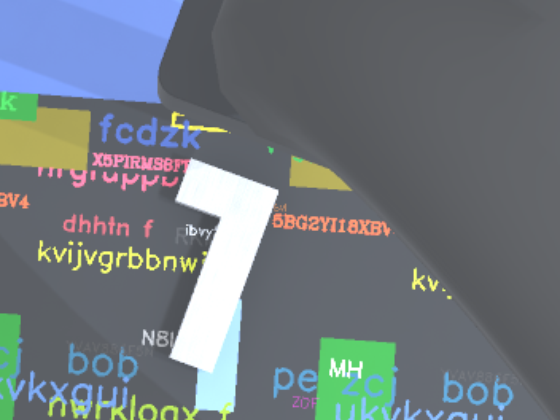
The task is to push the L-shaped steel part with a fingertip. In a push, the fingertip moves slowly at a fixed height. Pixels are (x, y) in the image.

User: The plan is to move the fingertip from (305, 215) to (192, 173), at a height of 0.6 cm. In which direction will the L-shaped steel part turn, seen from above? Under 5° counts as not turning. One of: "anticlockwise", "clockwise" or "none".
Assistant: anticlockwise
